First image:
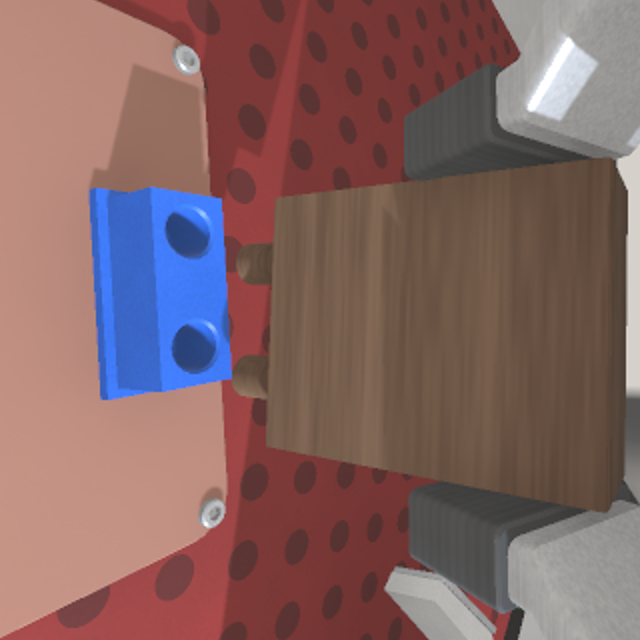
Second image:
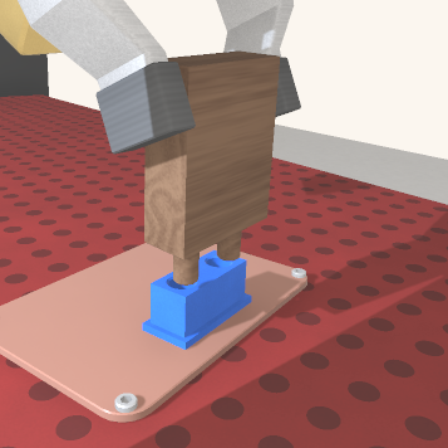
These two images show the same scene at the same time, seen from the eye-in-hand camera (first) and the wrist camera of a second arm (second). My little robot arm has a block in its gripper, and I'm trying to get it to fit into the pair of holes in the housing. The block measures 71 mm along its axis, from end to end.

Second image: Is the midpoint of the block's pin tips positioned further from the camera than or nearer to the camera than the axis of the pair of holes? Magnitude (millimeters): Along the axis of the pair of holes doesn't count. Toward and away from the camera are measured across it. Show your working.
The second image: tip at (207, 267), pair of holes at (201, 271)
The first image: tip at (248, 319), pair of holes at (193, 288)
Let g be the gap along the axis, d the offset away from the second image's camera, and s the offset to the right in the second image
s ≈ 2.4 mm
In the second image it looks 1.3 mm out along the axis: 0.9 g + 0.43 d = 1.3
In the first image it looks 7.3 mm across the axis (down is positive): -0.85 d - 0.52 s = 7.3
Solving: g = 6.2 mm, d = -10.1 mm
Final answer: 10.1 mm nearer

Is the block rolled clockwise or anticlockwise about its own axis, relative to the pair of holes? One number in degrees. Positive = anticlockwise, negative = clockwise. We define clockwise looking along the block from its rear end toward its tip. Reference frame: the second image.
-4

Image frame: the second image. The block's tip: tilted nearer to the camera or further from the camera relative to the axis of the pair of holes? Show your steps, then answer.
If it were straight, the block would be seen about 65° from end-on
It's seen about 61° from end-on
Its rear end leans 65 - 61 = 4° nearer to the camera, so its tip points further from the camera
Final answer: Further

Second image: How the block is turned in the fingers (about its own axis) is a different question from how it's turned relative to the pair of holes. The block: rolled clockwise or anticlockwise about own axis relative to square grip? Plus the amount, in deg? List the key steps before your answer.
Across its tip, its midline runs from (199, 263) to (216, 271)
Square in the fingers, that would run from (199, 263) to (216, 271)
So it's rolled about 0°
Final answer: 0 degrees
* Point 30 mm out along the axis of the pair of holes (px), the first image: (304, 278)
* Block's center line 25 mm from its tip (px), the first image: (346, 322)
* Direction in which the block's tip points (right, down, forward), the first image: [-0.88, -0.01, 0.48]
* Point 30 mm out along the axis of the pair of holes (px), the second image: (203, 192)
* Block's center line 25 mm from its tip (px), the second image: (210, 200)
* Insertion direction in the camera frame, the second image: [-0.03, 0.97, 0.25]
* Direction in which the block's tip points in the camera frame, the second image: [-0.04, 0.95, 0.32]
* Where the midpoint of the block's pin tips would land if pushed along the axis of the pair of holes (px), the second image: (207, 283)
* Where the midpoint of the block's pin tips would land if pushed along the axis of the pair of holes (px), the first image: (228, 320)
